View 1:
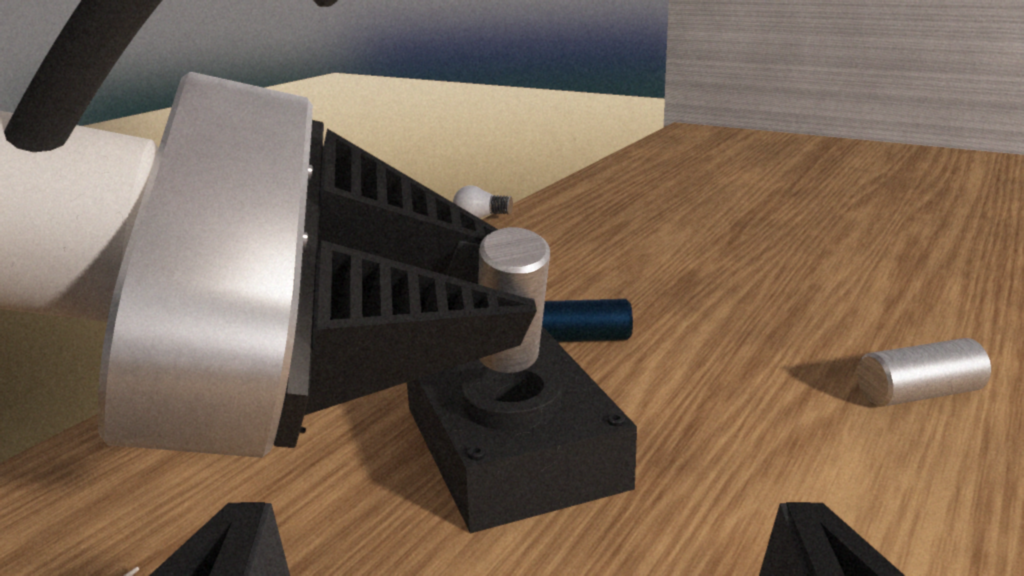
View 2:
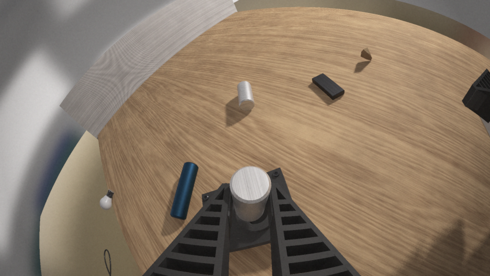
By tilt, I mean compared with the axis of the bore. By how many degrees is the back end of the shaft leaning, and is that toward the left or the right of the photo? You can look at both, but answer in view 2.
19°, toward the right.

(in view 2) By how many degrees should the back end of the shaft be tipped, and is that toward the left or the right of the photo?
19°, toward the left.

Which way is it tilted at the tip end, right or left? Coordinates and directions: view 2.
left

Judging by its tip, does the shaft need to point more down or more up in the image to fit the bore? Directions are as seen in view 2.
up

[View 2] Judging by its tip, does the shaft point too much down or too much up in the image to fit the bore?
down

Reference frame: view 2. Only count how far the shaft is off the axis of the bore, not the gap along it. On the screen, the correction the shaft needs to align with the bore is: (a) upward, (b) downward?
(a) upward

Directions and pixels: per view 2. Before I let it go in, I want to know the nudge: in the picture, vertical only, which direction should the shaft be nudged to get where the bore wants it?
Up

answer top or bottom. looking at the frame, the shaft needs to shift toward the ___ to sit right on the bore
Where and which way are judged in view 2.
top
